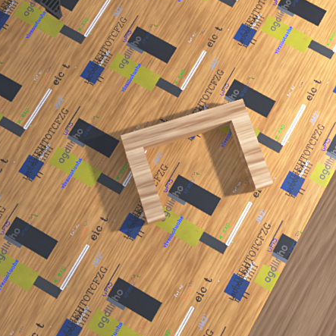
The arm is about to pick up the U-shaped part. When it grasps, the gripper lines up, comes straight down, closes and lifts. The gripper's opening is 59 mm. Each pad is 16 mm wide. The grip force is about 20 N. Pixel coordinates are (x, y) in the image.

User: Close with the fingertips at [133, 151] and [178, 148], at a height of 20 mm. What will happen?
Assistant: A finger hits the U-shaped part on the way in.
